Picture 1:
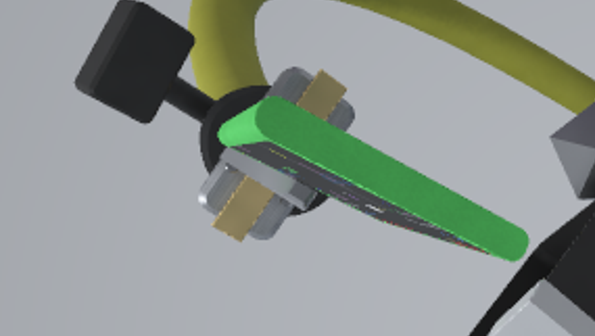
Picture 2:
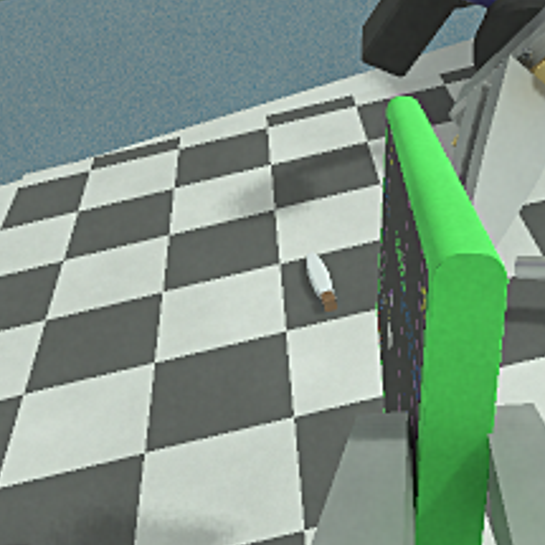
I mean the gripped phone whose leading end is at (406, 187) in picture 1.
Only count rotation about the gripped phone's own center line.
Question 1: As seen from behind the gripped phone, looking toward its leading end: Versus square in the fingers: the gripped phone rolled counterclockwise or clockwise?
clockwise
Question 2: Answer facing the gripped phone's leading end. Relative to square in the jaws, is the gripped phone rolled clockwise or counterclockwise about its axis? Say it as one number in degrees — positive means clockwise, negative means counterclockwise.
-8
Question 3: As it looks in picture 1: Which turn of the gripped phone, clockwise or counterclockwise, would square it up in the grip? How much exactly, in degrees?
clockwise, 8 deg
